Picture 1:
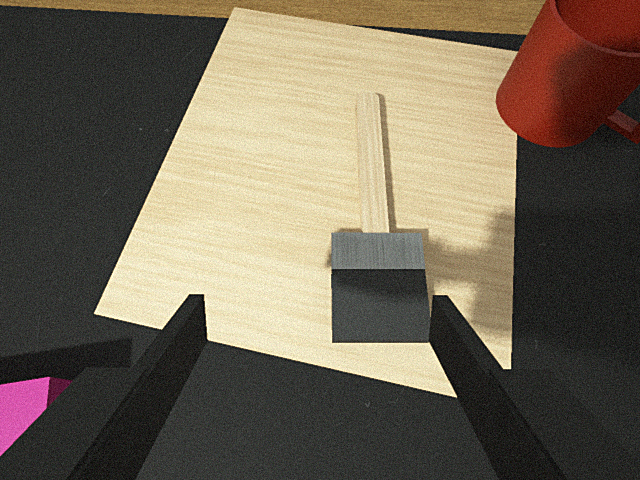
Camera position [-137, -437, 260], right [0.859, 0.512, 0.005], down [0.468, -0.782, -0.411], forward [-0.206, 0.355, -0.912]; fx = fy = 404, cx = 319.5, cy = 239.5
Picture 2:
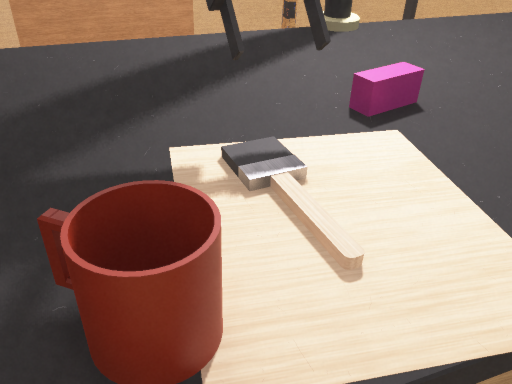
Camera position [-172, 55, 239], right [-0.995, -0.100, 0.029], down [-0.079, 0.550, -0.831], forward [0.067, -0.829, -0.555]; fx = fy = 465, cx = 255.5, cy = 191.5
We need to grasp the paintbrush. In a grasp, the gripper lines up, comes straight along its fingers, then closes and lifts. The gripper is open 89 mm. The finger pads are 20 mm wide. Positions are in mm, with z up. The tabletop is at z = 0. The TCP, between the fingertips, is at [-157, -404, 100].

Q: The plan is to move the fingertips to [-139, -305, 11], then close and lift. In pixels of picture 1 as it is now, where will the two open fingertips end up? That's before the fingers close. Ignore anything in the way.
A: [350, 236] and [481, 237]

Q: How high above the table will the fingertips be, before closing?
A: 11 mm

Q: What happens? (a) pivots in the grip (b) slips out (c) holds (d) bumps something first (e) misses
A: d
